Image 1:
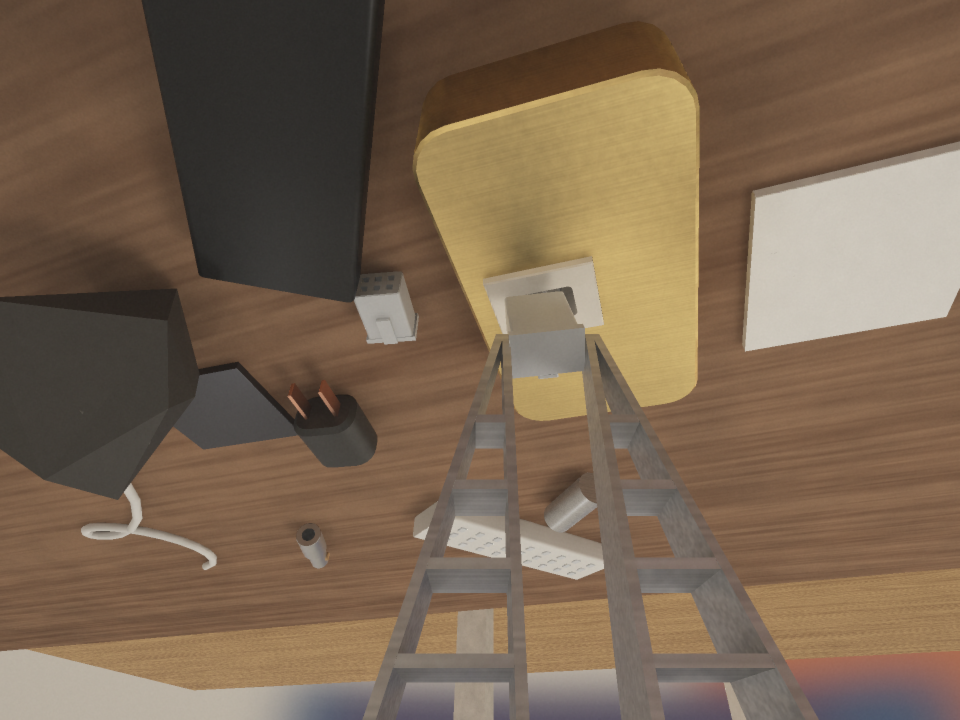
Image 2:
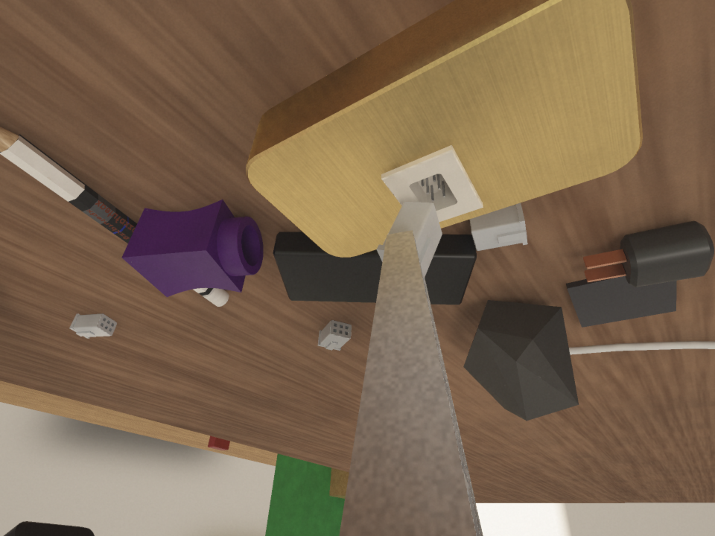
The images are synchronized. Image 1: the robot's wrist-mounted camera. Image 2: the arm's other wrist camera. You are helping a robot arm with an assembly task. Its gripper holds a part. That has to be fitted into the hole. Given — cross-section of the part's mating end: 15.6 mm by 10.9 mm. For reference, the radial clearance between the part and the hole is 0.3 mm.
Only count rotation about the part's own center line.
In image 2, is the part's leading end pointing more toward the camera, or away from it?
Away

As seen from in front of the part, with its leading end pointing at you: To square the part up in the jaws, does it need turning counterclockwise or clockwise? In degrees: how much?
Counterclockwise, 5.5°
